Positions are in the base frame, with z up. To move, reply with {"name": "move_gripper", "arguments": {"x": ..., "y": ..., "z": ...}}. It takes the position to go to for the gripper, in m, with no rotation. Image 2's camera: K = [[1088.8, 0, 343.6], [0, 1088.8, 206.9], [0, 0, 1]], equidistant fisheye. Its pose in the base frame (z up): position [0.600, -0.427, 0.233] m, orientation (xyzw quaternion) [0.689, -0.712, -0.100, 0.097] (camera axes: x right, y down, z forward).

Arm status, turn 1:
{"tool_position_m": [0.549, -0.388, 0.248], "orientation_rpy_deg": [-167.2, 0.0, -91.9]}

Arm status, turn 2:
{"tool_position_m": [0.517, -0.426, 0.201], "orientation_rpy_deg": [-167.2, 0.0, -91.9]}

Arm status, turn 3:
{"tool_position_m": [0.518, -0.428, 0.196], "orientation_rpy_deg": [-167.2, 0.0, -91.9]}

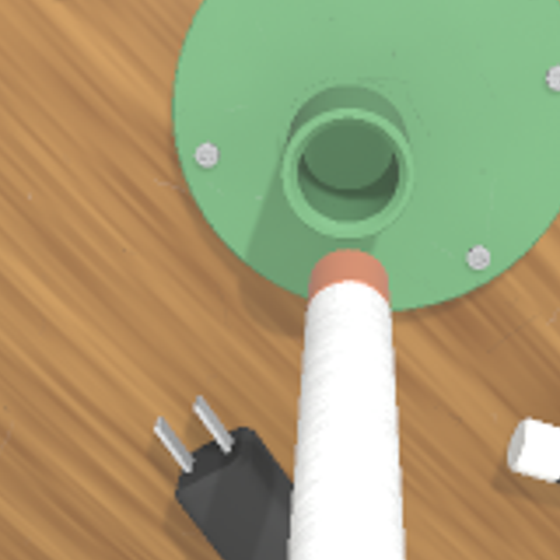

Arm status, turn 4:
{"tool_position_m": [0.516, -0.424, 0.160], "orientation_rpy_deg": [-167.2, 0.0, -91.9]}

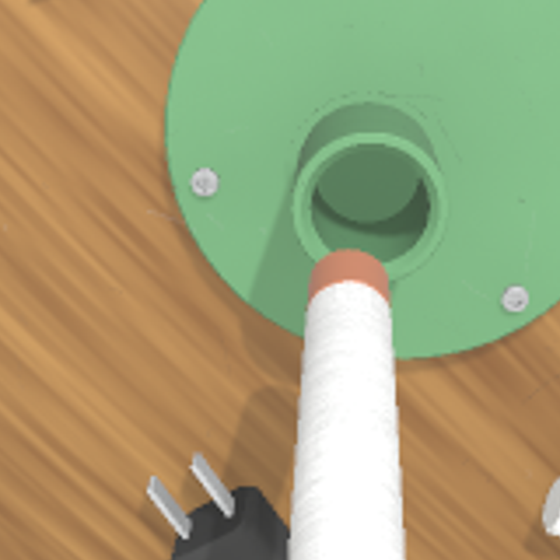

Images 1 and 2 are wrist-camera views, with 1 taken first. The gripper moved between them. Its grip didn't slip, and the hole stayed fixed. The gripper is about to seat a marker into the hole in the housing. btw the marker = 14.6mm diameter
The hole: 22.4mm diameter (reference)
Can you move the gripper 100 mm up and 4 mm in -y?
{"name": "move_gripper", "arguments": {"x": 0.516, "y": -0.428, "z": 0.260}}
